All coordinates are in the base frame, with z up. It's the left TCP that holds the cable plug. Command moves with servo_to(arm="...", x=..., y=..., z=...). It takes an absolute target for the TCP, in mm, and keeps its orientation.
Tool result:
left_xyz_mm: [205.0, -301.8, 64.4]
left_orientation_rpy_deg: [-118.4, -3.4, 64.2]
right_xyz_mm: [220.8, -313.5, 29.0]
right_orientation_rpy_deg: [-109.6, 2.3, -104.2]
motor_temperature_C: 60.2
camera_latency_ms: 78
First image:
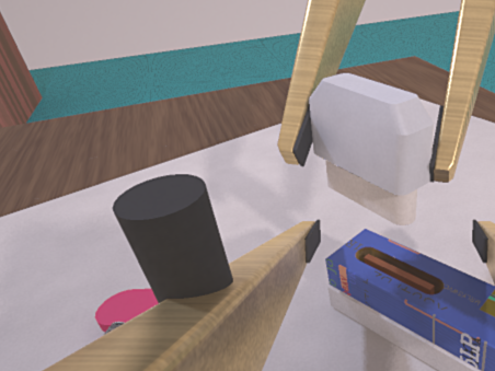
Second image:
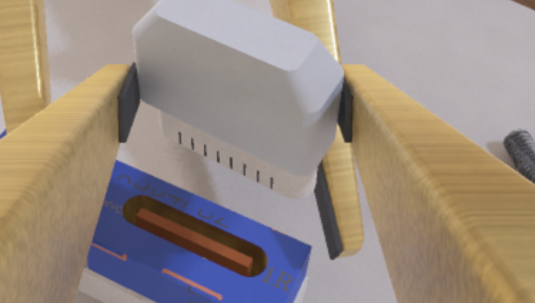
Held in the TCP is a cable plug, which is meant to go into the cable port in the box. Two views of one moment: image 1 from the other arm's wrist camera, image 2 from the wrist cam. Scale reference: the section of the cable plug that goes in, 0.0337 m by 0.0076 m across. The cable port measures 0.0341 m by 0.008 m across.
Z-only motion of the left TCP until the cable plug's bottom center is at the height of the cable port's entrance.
servo_to(arm="left", x=205.0, y=-301.8, z=37.9)
